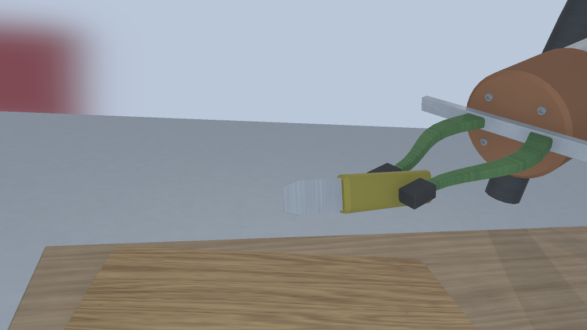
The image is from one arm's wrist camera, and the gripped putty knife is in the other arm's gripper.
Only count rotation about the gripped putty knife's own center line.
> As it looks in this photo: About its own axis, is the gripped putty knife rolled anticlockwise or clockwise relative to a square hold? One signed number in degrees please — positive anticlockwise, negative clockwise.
22
